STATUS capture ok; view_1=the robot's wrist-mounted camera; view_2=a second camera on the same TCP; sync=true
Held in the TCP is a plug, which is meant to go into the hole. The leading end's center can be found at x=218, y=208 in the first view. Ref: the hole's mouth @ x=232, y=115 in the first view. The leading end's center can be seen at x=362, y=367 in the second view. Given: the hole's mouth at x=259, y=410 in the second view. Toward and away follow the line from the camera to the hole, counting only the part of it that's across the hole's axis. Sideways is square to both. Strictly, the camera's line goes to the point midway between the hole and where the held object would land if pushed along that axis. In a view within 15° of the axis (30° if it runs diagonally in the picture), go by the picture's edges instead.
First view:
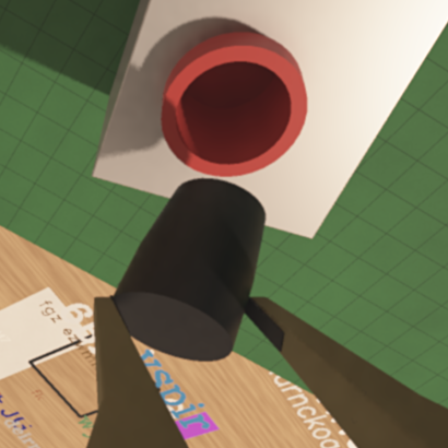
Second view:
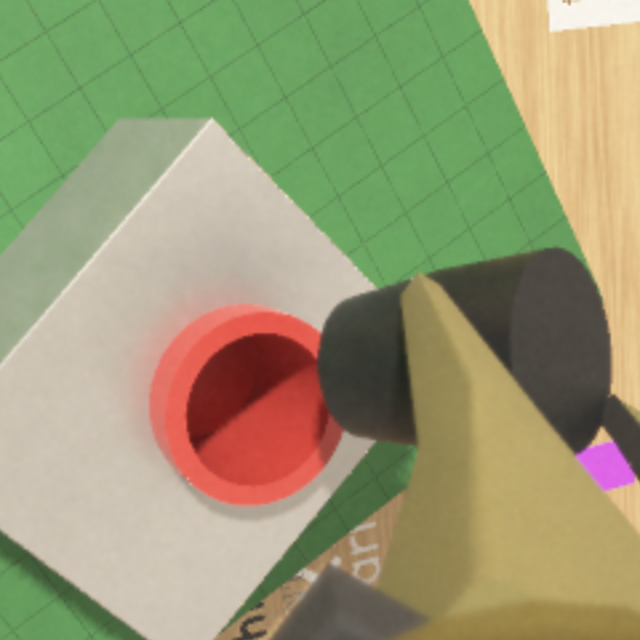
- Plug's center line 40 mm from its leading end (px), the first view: x=168, y=328
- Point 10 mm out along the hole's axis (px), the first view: x=233, y=130
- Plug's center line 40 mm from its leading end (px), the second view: x=563, y=351
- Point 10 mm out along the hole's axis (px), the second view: x=279, y=422
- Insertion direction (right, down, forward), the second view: [-0.36, -0.20, 0.91]
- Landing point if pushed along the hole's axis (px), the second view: x=303, y=343
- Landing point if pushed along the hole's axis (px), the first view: x=217, y=165

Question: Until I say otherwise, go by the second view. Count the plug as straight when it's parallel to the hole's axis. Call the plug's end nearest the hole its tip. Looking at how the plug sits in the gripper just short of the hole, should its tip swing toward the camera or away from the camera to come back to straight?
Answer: Its tip should swing 18° away from the camera.

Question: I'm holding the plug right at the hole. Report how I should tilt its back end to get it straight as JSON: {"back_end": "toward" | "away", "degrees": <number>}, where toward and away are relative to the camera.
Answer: {"back_end": "toward", "degrees": 18}

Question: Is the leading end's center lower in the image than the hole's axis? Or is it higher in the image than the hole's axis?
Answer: Higher

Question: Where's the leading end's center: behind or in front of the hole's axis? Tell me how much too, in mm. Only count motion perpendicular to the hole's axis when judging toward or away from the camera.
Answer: Behind, 2.2 mm

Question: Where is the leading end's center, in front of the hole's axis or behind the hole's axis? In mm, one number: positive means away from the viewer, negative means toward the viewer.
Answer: 2.2
